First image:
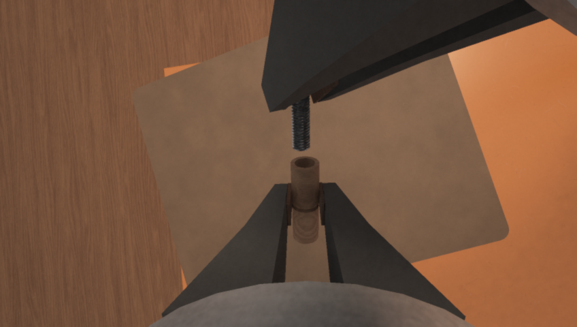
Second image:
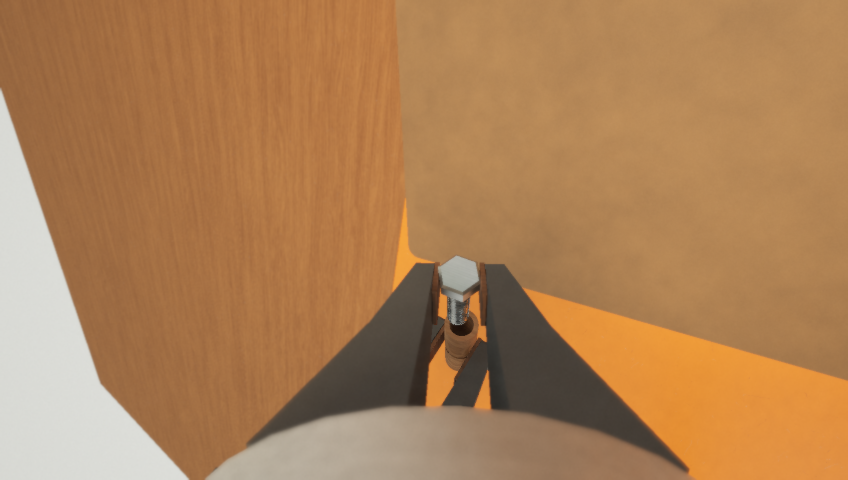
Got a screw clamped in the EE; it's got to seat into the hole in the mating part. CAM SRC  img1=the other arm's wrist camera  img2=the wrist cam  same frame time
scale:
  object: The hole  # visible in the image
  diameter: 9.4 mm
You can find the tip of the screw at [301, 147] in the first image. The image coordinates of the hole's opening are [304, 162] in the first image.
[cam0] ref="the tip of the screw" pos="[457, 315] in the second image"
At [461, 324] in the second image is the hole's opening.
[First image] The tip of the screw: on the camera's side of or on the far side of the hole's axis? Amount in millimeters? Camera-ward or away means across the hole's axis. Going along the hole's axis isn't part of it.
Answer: Camera's side, 0.4 mm
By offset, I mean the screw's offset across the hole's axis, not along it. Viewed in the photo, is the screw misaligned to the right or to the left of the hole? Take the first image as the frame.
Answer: Left
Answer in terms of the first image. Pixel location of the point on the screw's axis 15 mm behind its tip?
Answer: [300, 115]
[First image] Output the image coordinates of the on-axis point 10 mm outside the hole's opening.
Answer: [304, 142]
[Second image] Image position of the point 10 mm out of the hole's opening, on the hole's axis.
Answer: [462, 314]
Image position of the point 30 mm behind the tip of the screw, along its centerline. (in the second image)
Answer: [459, 279]
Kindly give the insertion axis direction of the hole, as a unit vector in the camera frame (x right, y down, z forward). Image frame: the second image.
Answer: [0.07, 0.51, 0.86]
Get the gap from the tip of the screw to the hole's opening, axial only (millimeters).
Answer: 7.8 mm
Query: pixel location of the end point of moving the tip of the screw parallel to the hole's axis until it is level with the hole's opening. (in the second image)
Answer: [457, 323]
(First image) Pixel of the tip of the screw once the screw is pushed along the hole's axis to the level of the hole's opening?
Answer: [301, 163]
